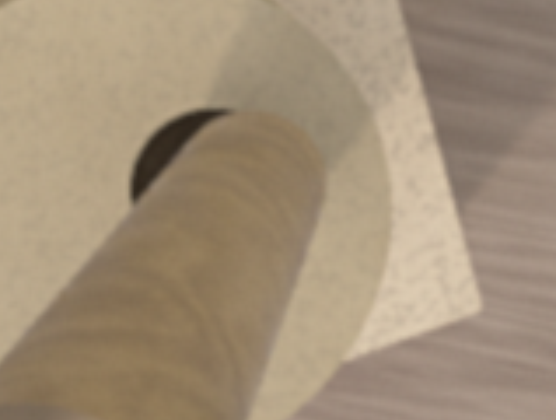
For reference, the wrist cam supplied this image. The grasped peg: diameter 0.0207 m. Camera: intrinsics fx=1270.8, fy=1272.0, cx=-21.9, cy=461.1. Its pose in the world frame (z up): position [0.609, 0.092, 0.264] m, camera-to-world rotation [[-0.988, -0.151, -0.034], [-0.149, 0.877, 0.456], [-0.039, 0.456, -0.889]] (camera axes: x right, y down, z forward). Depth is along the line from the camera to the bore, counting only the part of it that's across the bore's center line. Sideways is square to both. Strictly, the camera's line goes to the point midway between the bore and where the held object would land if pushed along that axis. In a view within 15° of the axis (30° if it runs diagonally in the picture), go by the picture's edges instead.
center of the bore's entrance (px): [206, 185]
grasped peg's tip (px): [249, 187]
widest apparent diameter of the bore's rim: 159 px
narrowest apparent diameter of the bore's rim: 147 px
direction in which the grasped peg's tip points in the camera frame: [0.32, -0.42, 0.85]
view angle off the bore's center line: 17°
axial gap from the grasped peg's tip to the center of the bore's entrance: 3.1 mm
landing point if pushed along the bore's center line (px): [246, 181]
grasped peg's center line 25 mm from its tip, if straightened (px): [281, 242]

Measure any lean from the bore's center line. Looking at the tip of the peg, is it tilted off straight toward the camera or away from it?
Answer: Away

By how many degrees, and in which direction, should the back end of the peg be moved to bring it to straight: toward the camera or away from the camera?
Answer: 9°, away from the camera

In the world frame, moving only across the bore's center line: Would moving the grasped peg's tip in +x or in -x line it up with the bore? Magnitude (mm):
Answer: 5.3 mm +x

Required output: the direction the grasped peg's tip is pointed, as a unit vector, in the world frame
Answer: [-0.28, -0.03, -0.96]

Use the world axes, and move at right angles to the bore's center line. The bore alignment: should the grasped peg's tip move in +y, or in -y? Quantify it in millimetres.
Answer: 1.5 mm +y

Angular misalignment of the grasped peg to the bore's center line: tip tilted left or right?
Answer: right

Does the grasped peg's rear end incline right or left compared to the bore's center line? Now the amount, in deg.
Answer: 14° left

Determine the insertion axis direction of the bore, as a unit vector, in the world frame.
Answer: [0.00, 0.00, -1.00]

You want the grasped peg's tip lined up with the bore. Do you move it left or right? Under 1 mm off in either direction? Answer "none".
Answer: left
